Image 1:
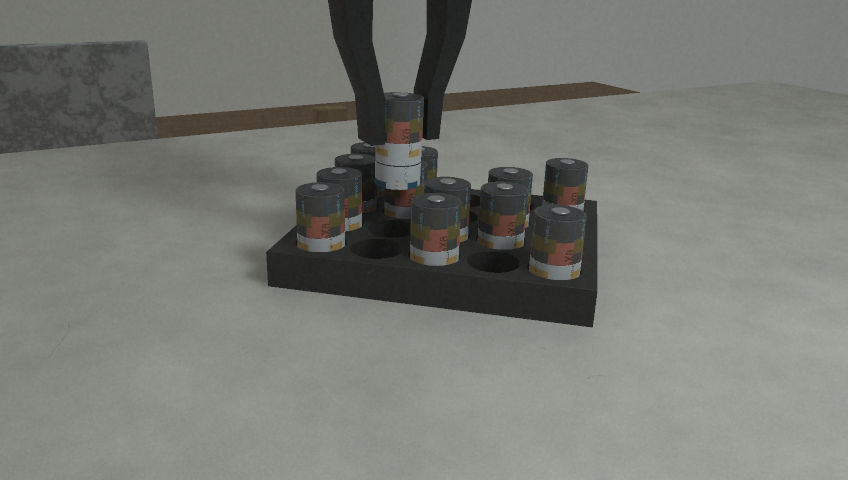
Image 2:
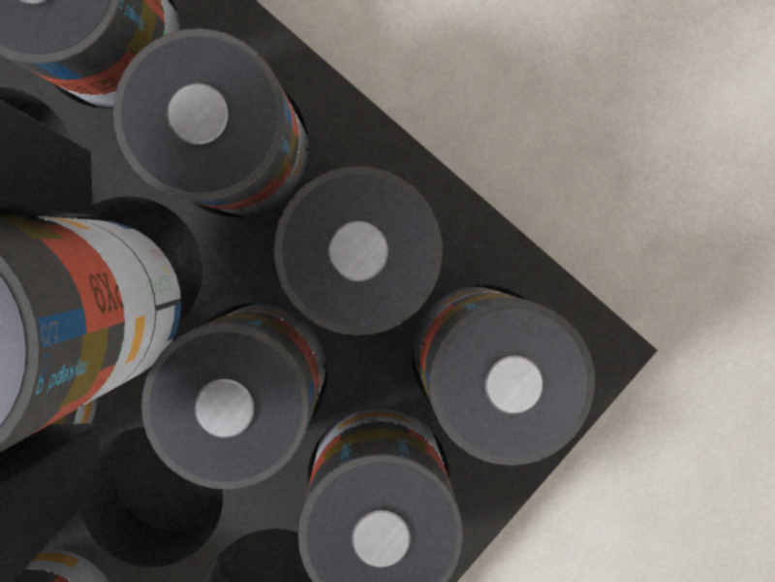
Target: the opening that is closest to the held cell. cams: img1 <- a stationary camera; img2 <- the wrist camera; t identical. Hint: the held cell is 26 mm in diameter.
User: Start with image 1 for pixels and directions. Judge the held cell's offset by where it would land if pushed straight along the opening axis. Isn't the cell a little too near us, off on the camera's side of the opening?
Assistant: No
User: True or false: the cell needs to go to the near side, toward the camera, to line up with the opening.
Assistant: True
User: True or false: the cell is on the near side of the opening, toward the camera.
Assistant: False
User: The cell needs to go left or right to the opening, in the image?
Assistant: Left
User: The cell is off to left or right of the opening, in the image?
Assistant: Right
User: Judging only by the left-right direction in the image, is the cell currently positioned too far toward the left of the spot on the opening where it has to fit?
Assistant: No
